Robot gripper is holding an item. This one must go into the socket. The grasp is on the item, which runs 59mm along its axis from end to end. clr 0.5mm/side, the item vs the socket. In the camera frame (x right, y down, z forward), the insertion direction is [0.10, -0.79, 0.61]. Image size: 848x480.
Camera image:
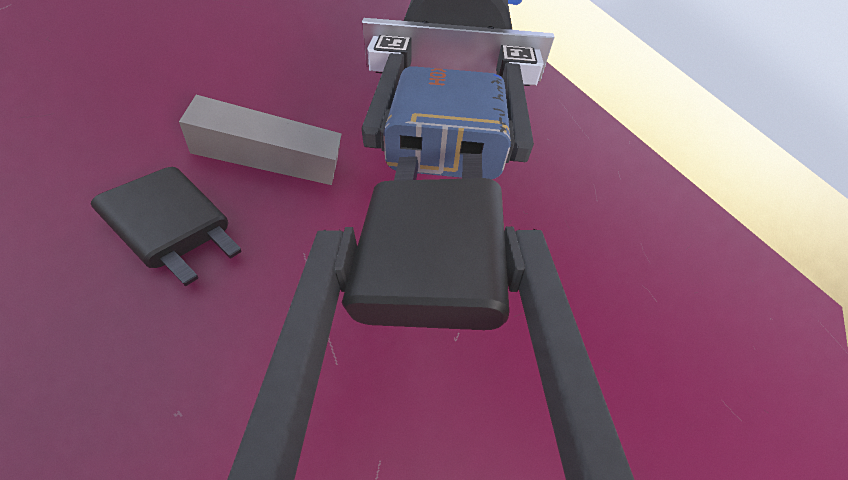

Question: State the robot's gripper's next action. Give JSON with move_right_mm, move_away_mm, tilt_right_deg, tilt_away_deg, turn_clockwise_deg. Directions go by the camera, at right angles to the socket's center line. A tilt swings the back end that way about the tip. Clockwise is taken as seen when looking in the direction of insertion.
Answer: {"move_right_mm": -0.3, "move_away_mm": 0.3, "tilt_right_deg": 0, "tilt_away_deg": 0, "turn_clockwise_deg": 9}
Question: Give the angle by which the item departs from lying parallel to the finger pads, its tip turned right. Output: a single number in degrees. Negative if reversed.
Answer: 5.3
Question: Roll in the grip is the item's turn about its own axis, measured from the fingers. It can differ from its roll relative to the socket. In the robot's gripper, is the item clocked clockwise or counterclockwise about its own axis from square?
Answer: counterclockwise
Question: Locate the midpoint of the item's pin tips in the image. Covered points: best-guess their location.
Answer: [440, 159]
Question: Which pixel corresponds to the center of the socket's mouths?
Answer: [441, 145]
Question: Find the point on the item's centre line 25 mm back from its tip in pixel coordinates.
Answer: [434, 212]
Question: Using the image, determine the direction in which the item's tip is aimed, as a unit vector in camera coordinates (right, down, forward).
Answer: [0.10, -0.79, 0.61]
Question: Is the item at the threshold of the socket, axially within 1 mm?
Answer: no
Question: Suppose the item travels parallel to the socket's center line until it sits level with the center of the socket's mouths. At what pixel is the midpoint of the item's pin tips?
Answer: [441, 145]
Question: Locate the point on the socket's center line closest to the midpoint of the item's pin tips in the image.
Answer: [439, 159]
